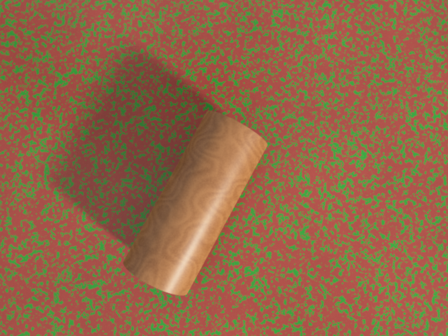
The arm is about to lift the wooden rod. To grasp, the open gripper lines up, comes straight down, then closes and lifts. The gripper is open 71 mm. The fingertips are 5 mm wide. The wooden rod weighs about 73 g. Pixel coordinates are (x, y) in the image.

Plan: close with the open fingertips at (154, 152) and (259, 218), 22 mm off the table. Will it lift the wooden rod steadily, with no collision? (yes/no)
yes
